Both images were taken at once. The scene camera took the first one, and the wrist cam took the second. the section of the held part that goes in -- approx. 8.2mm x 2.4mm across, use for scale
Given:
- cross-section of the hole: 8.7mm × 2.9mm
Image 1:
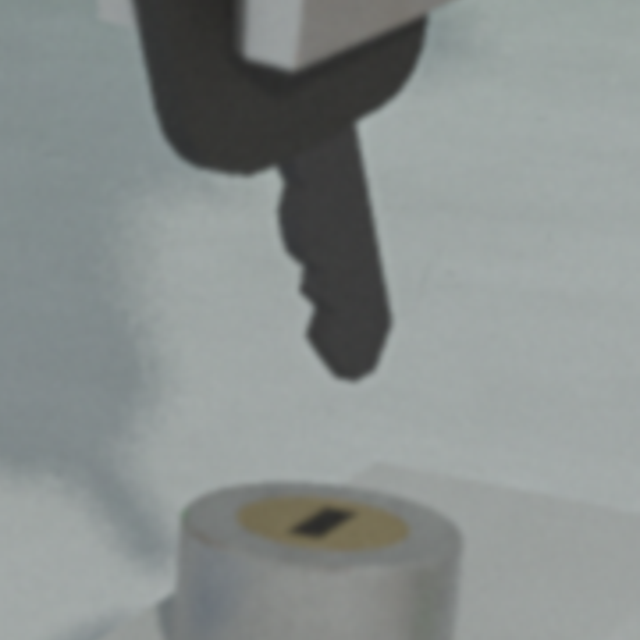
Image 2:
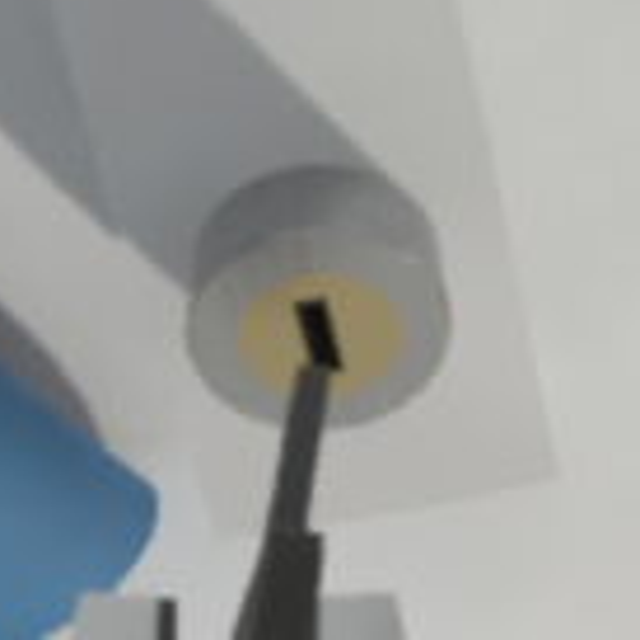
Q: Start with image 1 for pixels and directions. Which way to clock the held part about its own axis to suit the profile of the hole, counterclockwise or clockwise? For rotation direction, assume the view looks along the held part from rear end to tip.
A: Counterclockwise
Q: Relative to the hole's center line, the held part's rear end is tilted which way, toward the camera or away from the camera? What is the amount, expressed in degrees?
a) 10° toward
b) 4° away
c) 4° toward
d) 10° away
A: a
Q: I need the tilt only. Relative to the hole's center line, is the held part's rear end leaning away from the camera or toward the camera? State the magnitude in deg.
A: Toward, 10°
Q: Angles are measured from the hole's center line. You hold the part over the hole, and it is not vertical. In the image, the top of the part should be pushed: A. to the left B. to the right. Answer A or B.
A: B
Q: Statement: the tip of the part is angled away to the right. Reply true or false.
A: true
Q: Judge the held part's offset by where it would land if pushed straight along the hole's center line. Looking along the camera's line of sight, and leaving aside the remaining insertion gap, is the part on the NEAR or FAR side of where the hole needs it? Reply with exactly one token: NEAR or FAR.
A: FAR
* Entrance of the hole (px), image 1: [322, 523]
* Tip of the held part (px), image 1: [355, 374]
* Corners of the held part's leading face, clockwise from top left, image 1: [334, 378], [354, 366], [376, 371], [355, 383]
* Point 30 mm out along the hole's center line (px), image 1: [356, 159]
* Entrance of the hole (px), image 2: [319, 337]
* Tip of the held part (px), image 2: [311, 374]
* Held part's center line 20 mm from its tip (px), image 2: [276, 574]
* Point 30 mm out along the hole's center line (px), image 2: [325, 555]
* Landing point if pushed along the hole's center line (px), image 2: [309, 300]
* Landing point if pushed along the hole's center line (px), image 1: [342, 510]
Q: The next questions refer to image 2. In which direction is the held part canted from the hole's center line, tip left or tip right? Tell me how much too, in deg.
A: Right, 8°
